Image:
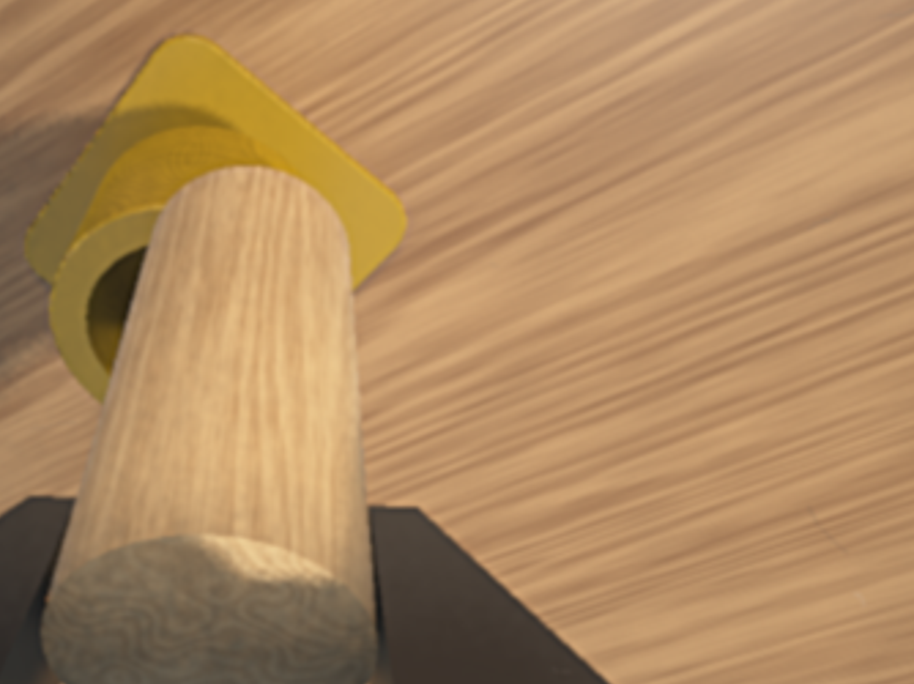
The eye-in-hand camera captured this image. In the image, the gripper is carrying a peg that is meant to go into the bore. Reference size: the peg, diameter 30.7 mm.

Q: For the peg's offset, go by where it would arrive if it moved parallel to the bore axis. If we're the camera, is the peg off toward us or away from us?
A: toward us
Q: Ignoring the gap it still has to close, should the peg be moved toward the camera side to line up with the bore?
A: No
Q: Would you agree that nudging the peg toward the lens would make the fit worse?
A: Yes
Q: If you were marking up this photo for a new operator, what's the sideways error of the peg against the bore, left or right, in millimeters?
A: Right, 8 mm
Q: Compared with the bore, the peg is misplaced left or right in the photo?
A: Right
